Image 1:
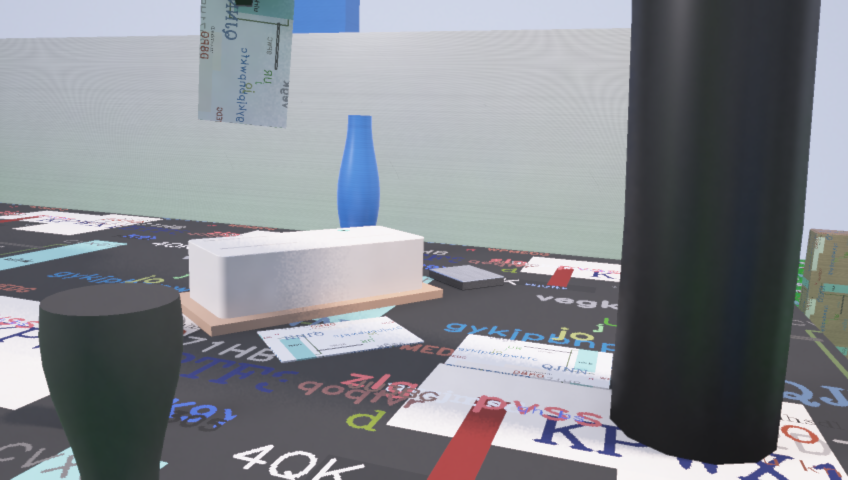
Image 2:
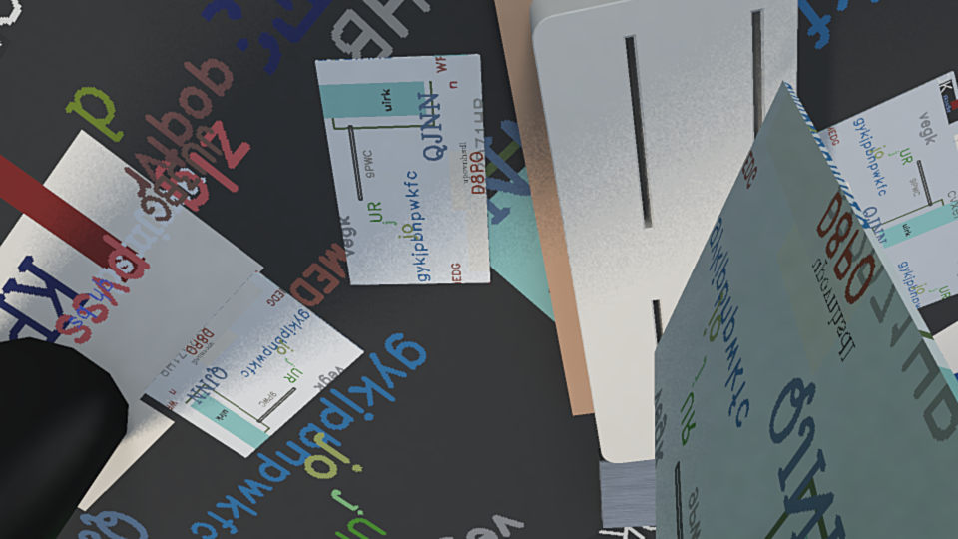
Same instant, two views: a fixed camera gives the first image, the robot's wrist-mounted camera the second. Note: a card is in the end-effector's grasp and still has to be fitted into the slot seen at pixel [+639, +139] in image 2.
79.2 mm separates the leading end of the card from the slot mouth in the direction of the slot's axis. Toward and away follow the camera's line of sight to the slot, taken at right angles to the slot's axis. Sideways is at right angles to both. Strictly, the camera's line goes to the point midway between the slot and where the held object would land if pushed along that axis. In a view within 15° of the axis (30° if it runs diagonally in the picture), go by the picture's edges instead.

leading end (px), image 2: [712, 233]
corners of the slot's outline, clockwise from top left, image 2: [625, 39], [633, 37], [652, 227], [645, 228]
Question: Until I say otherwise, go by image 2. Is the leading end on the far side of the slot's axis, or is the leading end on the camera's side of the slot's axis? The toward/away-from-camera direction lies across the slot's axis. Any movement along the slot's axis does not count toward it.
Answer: camera's side
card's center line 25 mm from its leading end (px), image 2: [726, 319]
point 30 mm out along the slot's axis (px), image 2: [659, 182]
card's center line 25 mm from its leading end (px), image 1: [244, 83]
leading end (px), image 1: [242, 124]
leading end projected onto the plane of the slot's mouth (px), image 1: [244, 246]
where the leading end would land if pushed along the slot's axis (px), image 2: [639, 97]
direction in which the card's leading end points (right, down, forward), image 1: [-0.13, 0.95, 0.30]
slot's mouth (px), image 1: [261, 245]
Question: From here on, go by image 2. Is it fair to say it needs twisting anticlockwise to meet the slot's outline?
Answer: Yes
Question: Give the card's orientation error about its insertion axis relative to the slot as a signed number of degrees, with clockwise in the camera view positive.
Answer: 25°
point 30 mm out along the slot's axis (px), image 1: [261, 200]
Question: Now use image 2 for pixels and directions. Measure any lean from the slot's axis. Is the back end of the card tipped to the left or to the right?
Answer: left
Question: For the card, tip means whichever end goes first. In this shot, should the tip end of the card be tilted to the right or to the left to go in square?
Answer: It should be tilted to the left.
